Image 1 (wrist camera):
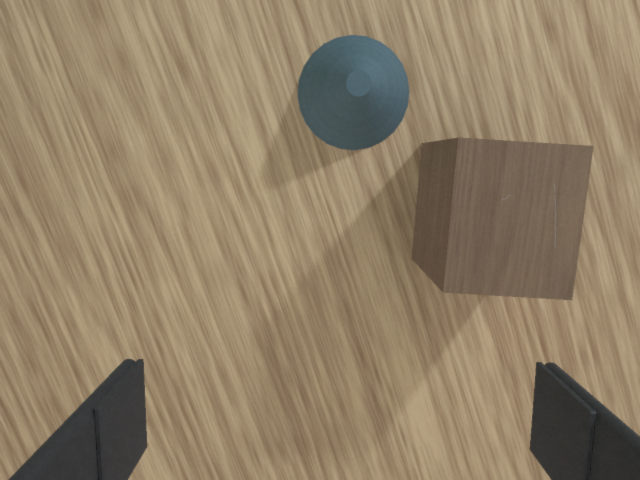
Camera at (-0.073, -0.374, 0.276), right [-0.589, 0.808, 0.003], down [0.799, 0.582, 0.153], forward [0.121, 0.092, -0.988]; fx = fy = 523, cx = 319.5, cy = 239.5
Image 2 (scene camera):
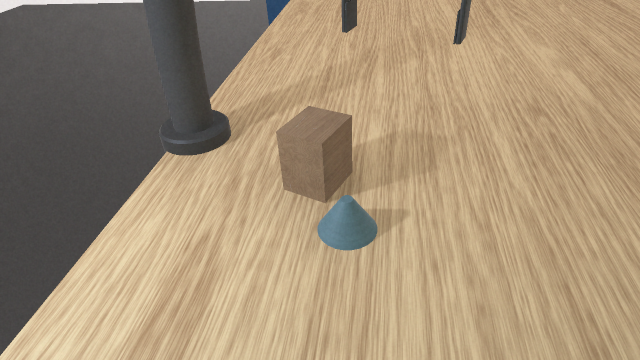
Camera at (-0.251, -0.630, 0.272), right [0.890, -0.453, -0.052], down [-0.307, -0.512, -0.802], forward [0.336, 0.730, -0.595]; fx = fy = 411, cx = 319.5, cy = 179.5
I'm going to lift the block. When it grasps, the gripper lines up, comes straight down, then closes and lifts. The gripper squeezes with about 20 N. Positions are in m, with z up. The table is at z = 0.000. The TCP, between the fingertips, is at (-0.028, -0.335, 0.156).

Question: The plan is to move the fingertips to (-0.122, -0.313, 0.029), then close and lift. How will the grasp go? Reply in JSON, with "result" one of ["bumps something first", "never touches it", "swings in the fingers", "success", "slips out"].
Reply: {"result": "success"}

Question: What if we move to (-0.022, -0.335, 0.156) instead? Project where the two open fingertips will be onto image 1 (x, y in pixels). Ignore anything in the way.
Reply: (132, 421) and (517, 424)
